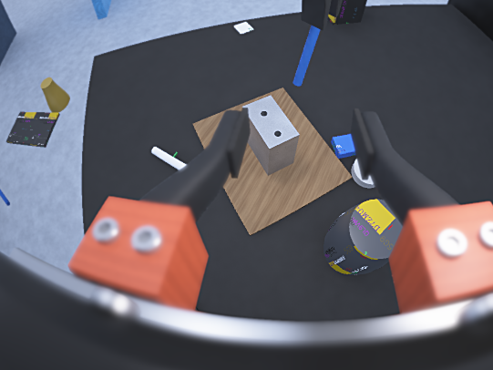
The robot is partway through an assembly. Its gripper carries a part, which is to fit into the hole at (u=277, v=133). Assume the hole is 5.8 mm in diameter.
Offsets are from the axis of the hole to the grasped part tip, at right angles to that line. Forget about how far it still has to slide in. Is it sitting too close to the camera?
Yes
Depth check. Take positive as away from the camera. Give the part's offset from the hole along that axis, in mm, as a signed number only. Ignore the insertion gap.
-4.0
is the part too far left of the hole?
no
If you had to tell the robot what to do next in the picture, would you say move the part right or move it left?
I'd say move it left.
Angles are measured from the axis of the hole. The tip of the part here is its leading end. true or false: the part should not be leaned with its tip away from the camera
false
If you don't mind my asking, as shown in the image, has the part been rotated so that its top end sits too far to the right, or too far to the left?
Its top end sits 8° too far to the right.
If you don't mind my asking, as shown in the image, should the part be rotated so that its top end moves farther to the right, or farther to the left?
Its top end should move 8° farther to the left.
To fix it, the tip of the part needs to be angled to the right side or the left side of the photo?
It needs to be angled to the right side.
